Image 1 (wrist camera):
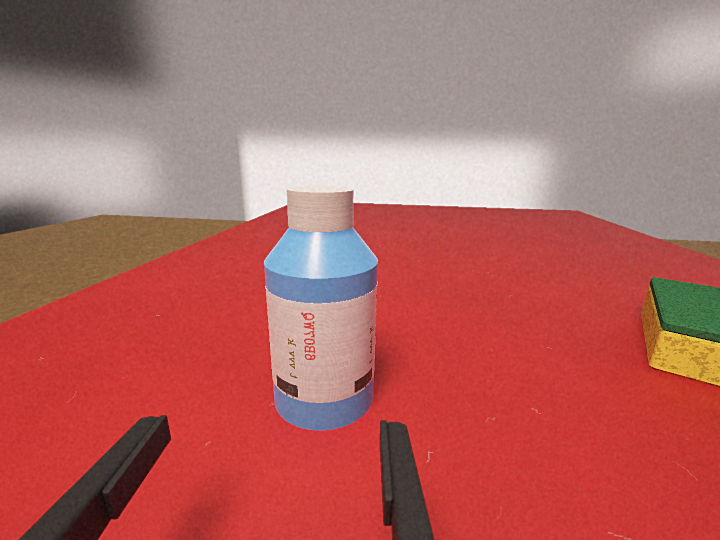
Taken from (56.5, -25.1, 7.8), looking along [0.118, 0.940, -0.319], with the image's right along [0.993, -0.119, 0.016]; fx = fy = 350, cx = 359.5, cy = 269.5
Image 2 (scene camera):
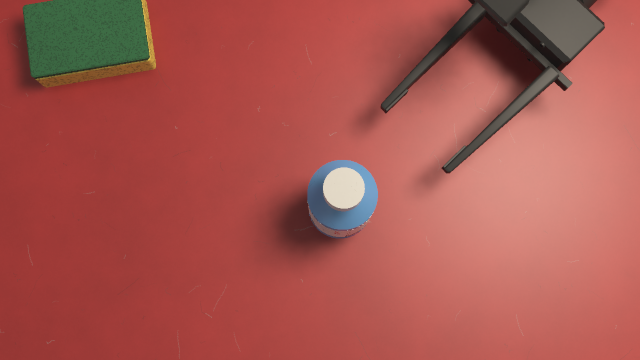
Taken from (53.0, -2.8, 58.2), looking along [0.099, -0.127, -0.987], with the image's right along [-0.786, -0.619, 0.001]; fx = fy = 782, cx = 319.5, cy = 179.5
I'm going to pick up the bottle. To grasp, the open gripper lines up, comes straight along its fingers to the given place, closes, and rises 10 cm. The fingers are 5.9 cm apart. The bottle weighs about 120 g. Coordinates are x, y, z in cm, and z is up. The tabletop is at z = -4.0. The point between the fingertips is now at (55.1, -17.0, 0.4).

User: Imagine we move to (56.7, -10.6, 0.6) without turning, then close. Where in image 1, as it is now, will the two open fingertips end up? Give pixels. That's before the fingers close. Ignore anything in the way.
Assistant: (259, 317) and (389, 319)

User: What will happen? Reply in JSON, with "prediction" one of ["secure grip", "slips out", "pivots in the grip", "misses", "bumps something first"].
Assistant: {"prediction": "secure grip"}

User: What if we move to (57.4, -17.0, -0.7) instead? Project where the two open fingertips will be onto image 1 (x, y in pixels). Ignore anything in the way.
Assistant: (256, 450) and (453, 455)

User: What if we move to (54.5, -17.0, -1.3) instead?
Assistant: (154, 474) and (355, 479)

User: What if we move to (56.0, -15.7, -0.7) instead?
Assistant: (218, 421) and (398, 425)
